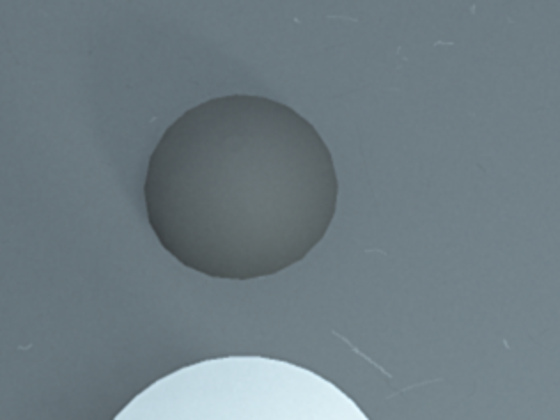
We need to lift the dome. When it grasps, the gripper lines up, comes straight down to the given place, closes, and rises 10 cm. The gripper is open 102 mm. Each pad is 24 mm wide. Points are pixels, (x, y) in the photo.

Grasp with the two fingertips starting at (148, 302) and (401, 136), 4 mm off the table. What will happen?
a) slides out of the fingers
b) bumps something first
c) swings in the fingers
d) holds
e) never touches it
d
